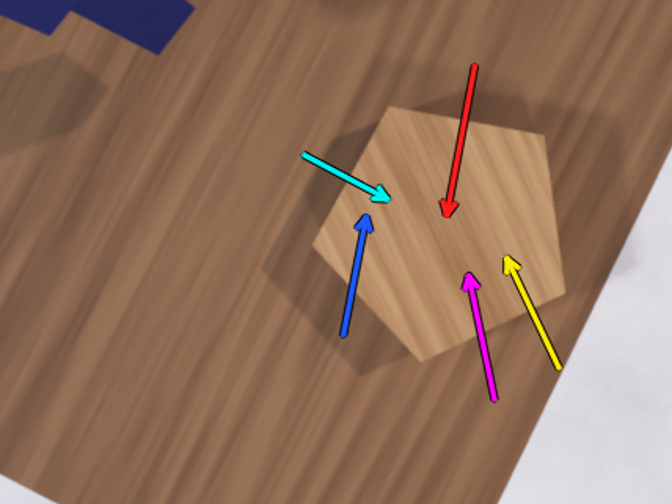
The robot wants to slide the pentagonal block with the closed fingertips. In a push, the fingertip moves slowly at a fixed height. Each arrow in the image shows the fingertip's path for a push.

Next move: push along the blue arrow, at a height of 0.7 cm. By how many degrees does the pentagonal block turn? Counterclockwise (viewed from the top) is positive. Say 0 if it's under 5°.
-23
